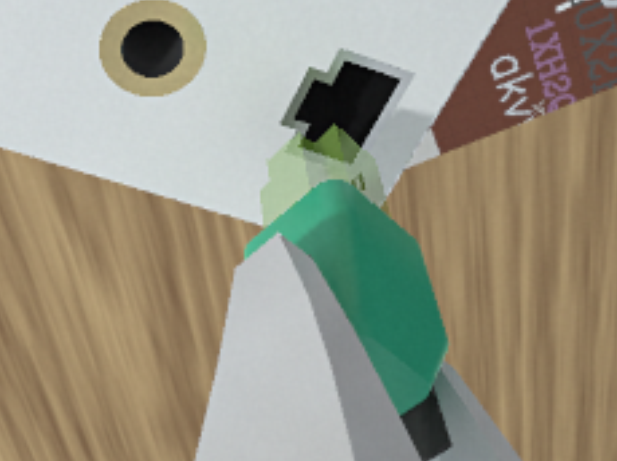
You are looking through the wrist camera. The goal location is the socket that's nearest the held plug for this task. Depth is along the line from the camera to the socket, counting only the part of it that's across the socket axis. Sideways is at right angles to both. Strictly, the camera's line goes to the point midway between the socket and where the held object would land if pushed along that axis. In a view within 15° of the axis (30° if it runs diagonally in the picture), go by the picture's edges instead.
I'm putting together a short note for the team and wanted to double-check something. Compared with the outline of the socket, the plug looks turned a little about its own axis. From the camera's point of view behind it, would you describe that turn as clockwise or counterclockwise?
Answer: Clockwise
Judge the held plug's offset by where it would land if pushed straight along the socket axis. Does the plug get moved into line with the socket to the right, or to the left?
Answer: right
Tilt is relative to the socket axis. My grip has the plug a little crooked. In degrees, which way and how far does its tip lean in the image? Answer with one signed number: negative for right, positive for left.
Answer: -1.6°
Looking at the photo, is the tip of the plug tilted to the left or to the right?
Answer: To the right.
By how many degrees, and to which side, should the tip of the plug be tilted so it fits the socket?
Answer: 1.6° to the left
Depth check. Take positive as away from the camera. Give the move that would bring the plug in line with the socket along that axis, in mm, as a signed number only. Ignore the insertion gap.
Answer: -1.7
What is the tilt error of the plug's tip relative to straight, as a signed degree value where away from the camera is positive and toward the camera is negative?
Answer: +2.1°
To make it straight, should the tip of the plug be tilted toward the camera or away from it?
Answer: The tip should be tilted 2.1° toward the camera.
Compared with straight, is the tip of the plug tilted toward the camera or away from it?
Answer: The tip is tilted 2.1° away from the camera.
